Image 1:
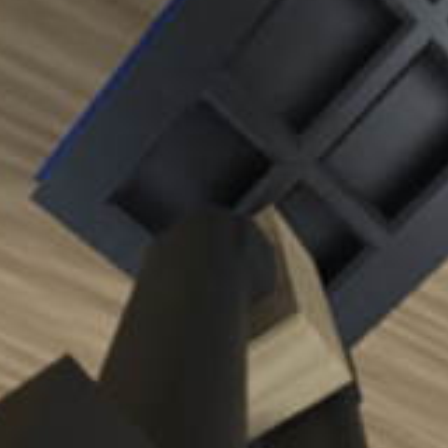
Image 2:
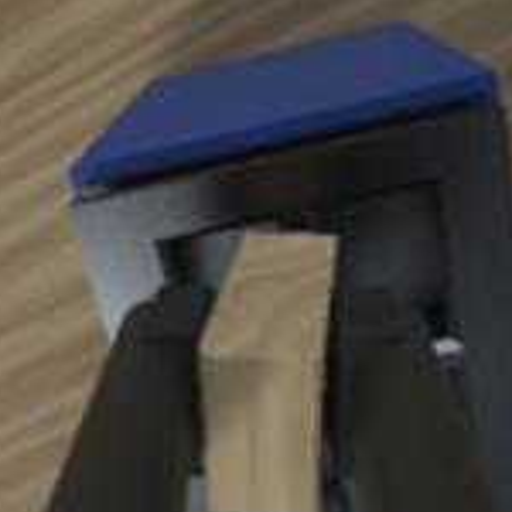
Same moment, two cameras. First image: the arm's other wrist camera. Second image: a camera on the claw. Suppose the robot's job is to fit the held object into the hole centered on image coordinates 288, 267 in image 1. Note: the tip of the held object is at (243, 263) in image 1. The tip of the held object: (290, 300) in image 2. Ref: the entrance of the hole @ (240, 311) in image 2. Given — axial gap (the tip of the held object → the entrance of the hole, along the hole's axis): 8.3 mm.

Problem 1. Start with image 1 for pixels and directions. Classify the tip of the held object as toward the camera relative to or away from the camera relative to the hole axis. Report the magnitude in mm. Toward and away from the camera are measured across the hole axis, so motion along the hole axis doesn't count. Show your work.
Image 1: leading end at (243, 263), hole at (288, 267)
Image 2: leading end at (290, 300), hole at (240, 311)
Let g be the gap along the axis, d the offset away from image 1's camera, and s the offset to the right in image 1
s ≈ -8.9 mm
In image 1 it looks -1.9 mm out along the axis: 0.35 g + 0.93 d + 0.08 s = -1.9
In image 2 it looks -2.5 mm out along the axis: 0.37 g - 0.41 d + 0.83 s = -2.5
Solving: g = 8.3 mm, d = -4.4 mm
Answer: 4.4 mm toward
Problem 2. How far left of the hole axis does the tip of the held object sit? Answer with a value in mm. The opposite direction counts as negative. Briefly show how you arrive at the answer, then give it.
Leading end at (243, 263), hole at (288, 267)
Gap along the axis ≈ 8.3 mm
Pushed straight in, it lands at (243, 249)
Its miss has a component of 43.4 px left
Scale that way ≈ 4.89 px/mm
Offset = 43.4 / 4.89 = 8.9 mm
Answer: +8.9
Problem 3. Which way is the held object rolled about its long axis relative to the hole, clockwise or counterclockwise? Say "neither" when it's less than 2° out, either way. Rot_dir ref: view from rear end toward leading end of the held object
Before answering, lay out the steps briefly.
Across its leading end, its midline runs from (200, 293) to (288, 233)
Matched to the hole, that would run from (208, 300) to (280, 225)
So it's rolled about 13° clockwise
Answer: clockwise
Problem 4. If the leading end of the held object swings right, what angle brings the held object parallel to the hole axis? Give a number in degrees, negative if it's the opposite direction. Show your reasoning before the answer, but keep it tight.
Leading end at (243, 263)
30 mm back along its center line: (254, 342)
If it were straight, that would be at (241, 330)
The difference has a component of 12.1 px right
At about 6.38 px/mm, that's 12.1 / 6.38 = 1.9 mm
Its rear end leans asin(1.9 / 30) = 4° that way, so its leading end points left
Answer: +4
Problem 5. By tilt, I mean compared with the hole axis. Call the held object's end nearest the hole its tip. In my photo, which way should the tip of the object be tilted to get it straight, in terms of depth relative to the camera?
Away from the camera
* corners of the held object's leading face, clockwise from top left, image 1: (181, 270), (270, 208), (305, 257), (218, 314)
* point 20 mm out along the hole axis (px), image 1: (293, 306)
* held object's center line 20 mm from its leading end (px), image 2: (279, 353)
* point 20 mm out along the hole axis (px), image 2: (235, 360)
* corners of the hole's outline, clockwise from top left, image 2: (165, 247), (276, 223), (310, 371), (207, 392)
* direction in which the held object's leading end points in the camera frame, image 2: [0.10, -0.44, 0.89]
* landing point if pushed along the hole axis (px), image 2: (289, 282)
